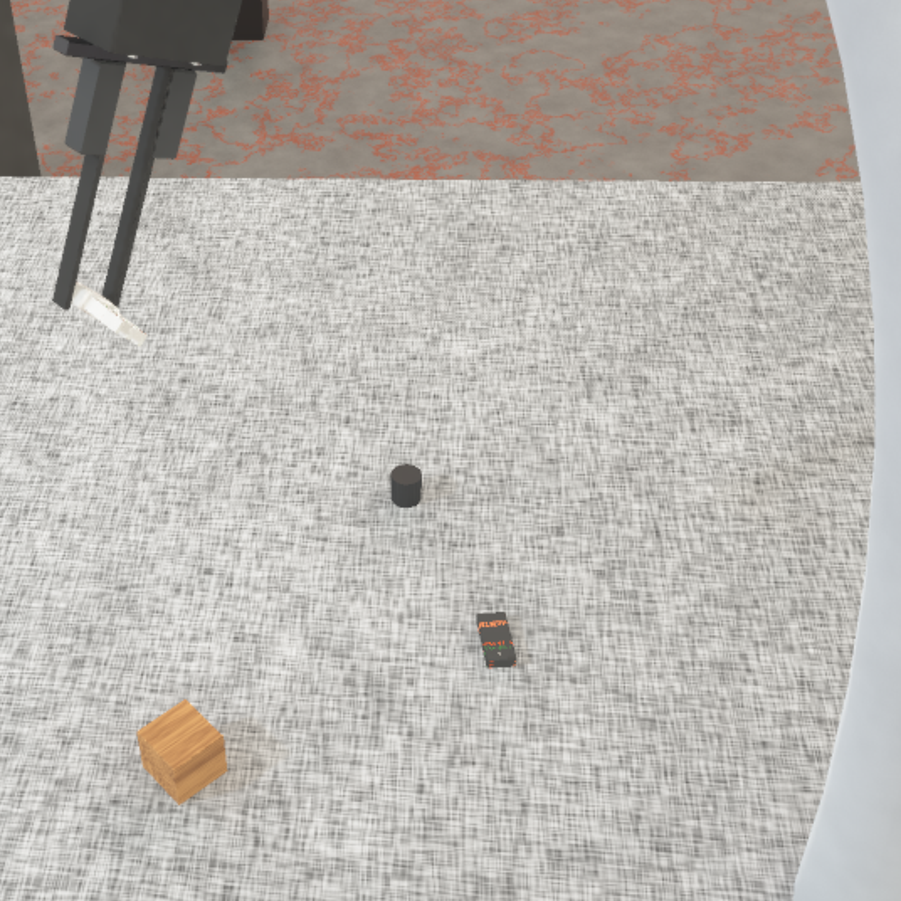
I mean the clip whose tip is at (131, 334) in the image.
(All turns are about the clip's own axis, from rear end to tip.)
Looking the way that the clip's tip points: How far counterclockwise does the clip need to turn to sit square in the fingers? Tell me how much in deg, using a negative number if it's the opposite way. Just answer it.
-25.3
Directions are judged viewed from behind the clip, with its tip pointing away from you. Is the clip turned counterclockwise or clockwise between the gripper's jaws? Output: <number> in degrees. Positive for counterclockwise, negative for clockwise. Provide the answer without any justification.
+25.3
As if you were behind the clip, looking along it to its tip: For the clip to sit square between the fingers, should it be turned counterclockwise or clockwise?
clockwise
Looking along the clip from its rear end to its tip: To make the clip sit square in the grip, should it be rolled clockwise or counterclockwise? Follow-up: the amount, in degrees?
25.3 degrees clockwise
